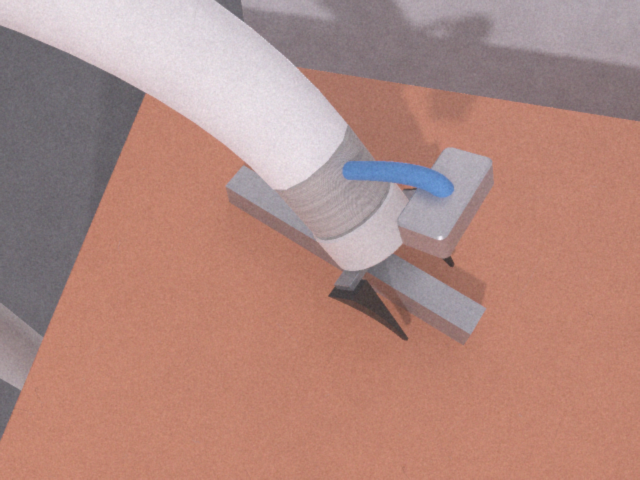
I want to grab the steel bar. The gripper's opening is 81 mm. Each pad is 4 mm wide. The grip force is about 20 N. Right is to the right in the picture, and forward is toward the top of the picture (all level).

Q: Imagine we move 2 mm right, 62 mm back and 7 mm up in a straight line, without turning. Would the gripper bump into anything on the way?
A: Yes.
